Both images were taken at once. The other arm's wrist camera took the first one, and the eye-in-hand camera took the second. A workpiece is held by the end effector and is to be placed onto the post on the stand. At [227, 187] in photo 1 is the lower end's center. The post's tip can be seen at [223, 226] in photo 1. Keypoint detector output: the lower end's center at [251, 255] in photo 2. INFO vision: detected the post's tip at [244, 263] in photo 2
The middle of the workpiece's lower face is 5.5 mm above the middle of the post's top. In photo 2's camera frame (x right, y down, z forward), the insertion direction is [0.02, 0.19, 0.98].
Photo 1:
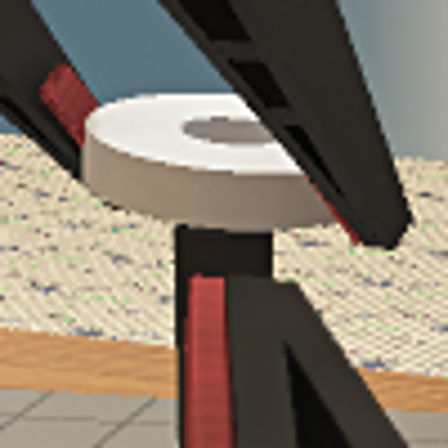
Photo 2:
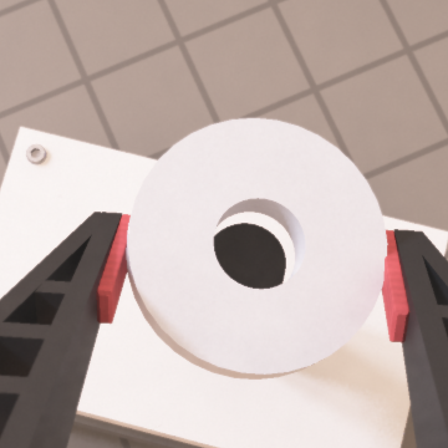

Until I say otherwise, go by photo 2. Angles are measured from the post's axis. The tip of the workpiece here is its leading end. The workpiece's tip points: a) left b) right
a
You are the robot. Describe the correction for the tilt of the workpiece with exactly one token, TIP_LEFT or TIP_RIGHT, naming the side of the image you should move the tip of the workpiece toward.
TIP_RIGHT
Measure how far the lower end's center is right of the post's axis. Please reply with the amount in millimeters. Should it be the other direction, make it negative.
1.0
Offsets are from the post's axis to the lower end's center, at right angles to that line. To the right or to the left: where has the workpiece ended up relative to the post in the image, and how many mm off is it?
To the right, 1.0 mm
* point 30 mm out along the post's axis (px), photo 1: [219, 3]
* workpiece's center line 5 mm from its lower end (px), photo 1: [230, 151]
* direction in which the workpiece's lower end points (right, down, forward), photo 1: [-0.04, 0.92, 0.40]
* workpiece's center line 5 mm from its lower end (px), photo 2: [256, 247]
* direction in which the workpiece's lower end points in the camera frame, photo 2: [-0.12, 0.17, 0.98]
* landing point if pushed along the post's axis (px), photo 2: [250, 263]
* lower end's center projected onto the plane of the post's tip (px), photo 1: [228, 227]
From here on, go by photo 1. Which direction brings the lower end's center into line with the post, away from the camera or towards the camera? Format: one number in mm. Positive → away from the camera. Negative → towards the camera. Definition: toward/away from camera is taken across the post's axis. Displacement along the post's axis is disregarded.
0.7
